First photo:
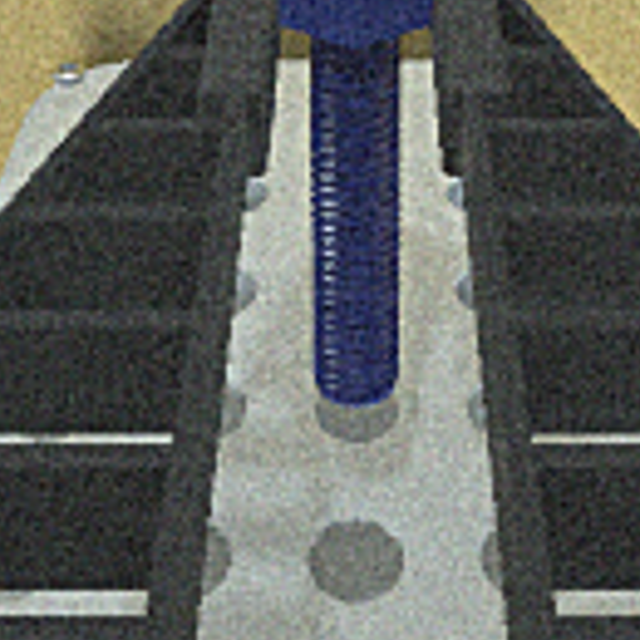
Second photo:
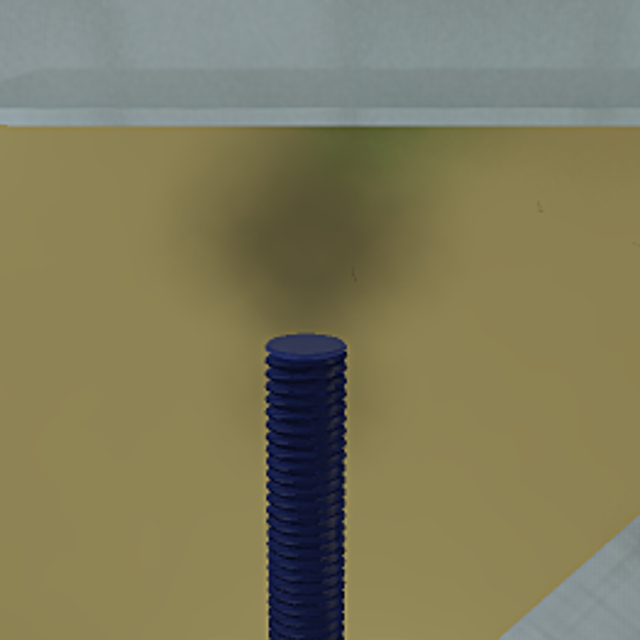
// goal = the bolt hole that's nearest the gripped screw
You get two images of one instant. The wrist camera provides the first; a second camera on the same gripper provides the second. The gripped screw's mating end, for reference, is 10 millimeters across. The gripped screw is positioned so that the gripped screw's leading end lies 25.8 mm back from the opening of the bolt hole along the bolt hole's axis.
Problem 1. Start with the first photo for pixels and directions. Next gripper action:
It's lined up and straight, so guide it straight in.
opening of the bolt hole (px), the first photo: (356, 554)
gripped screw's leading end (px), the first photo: (355, 376)
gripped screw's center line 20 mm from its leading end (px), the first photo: (355, 227)
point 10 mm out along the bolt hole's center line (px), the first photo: (356, 486)
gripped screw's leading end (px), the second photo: (305, 343)
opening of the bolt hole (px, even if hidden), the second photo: (305, 114)
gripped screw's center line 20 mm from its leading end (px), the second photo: (306, 500)
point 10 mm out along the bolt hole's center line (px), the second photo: (305, 207)
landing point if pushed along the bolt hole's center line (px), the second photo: (305, 114)
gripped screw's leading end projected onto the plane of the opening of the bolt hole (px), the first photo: (356, 554)
